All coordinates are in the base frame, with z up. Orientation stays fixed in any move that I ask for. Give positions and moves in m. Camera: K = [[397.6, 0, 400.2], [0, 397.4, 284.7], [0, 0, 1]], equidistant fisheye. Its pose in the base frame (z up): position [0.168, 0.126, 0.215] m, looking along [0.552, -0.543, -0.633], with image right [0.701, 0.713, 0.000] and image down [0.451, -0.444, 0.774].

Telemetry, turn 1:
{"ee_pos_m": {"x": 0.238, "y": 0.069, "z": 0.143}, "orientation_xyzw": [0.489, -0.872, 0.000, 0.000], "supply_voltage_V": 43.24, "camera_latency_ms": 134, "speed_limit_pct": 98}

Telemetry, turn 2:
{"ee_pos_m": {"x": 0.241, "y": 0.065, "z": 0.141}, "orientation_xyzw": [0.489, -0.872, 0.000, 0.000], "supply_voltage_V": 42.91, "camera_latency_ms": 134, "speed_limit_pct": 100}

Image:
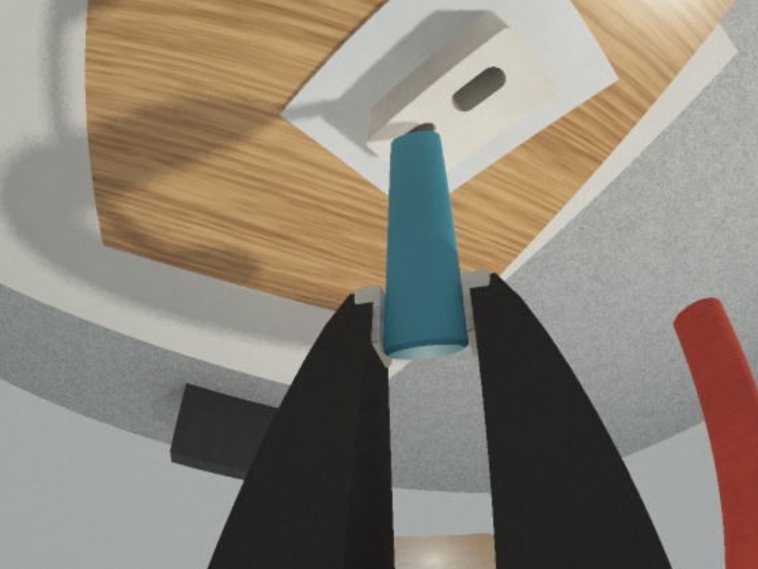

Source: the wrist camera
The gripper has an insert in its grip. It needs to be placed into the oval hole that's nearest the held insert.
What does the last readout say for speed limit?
100%
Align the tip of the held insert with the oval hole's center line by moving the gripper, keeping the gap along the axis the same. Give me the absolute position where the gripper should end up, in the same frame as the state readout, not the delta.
{"x": 0.245, "y": 0.061, "z": 0.141}
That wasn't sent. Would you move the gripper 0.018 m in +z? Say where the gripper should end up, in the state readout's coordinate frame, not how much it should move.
{"x": 0.241, "y": 0.065, "z": 0.159}
